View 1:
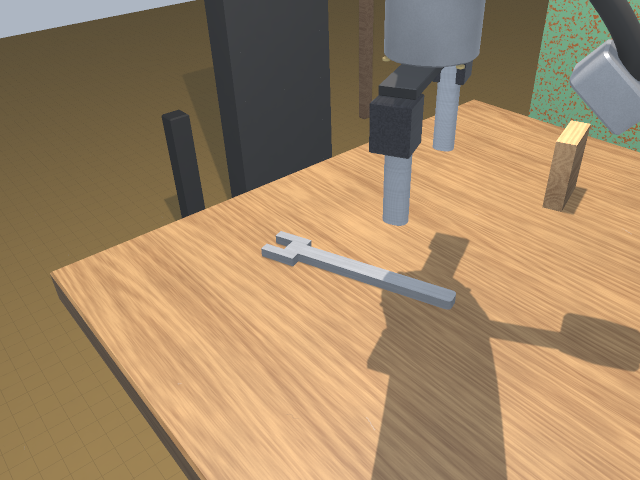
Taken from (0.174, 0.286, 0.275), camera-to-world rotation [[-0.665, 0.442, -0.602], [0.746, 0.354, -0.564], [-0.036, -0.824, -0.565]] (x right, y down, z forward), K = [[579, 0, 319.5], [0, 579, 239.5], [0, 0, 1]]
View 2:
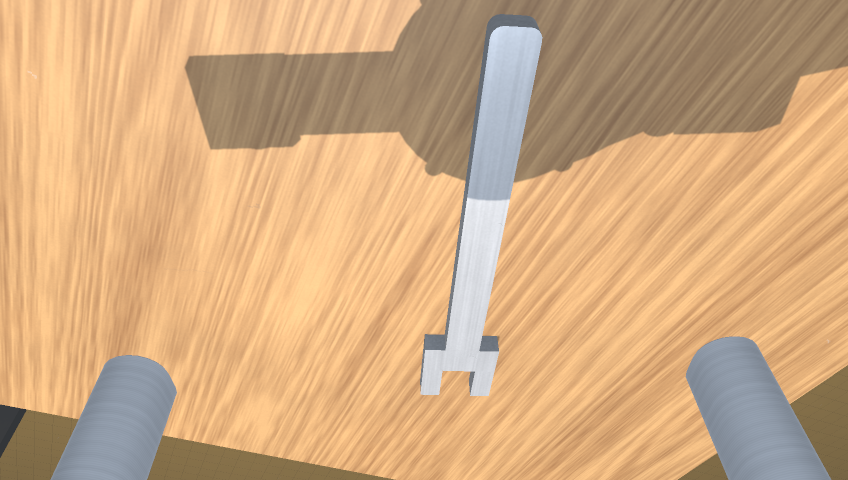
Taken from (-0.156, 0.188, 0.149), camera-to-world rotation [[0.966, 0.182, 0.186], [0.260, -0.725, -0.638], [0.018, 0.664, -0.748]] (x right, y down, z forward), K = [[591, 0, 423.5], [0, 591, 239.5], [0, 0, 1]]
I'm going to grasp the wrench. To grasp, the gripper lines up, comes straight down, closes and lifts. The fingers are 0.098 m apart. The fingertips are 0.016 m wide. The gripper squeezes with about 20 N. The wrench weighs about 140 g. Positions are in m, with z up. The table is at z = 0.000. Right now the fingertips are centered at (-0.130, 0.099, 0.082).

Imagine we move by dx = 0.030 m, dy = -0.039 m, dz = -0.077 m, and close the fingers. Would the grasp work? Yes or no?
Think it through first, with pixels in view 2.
Open fingertips: (334, 266) and (624, 257)
Their height above the table: 0.005 m
Way in: clear.
The fingers overlap it by 0.003 m from their tips.
Width at the pads: 0.012 m
Once gripped, the pads press on it about 5° from head-on.
Weight: about 140 g
Center of mass: (474, 267), 0.004 m horizontally from the middle of where it's gripped
The pads can hold that.
Answer: Yes

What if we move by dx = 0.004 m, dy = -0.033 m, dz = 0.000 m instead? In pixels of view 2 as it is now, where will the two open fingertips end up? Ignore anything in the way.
(193, 465) and (624, 452)

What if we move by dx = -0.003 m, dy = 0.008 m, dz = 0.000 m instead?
(153, 351) and (696, 335)

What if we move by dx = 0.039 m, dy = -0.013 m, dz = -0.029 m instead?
(368, 333) and (757, 321)

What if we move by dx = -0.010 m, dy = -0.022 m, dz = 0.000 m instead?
(125, 431) and (591, 417)

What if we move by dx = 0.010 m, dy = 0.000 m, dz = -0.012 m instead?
(240, 336) and (710, 321)
